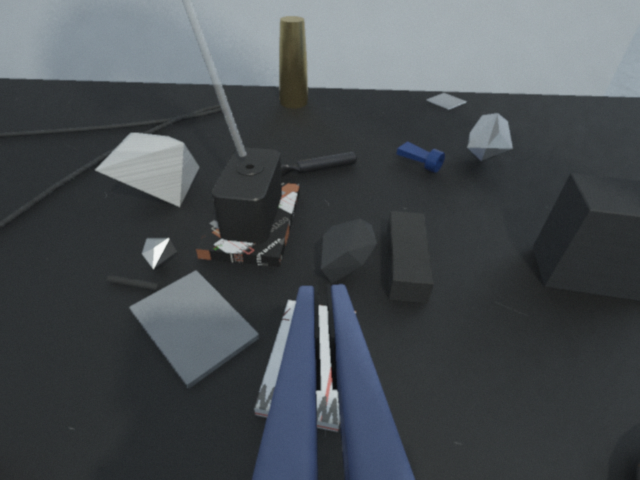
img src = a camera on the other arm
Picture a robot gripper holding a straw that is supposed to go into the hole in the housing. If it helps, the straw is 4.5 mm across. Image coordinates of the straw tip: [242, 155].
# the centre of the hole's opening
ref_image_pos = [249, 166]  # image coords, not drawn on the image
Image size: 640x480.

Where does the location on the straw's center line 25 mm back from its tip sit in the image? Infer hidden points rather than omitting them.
[228, 114]
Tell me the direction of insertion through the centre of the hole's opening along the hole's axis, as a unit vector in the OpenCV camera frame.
[-0.02, 0.75, 0.66]
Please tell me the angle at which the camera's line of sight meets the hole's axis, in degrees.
58.9
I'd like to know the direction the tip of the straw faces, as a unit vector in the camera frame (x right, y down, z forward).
[0.23, 0.80, 0.55]
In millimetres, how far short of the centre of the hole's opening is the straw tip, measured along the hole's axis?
4.8 mm
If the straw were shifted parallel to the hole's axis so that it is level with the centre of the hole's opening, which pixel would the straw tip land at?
[243, 162]
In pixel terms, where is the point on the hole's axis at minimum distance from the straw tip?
[249, 159]
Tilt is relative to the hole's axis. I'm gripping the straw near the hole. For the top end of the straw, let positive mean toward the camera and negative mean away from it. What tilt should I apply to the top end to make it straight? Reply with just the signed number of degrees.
9.6
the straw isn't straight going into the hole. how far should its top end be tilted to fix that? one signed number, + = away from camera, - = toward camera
-9.6°
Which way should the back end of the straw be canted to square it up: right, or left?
It should be canted right.
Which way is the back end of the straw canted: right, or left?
It's canted left.
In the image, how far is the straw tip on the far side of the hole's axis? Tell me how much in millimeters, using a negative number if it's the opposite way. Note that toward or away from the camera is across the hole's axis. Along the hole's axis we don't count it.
6.0
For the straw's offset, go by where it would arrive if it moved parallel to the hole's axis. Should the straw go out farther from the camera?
No
